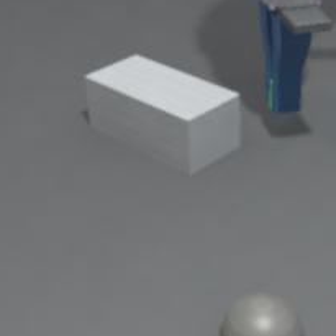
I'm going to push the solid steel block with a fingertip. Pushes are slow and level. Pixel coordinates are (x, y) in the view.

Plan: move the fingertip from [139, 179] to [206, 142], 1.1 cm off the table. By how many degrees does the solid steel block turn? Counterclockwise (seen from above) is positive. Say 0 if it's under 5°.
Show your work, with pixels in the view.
In the view, it goes mostly right.
The center of mass is at [161, 111]. Projected to the push's height, it's at [162, 122].
The push's line passes below the center of mass.
Pushing right, below the center of mass, turns it counterclockwise.
Answer: 32
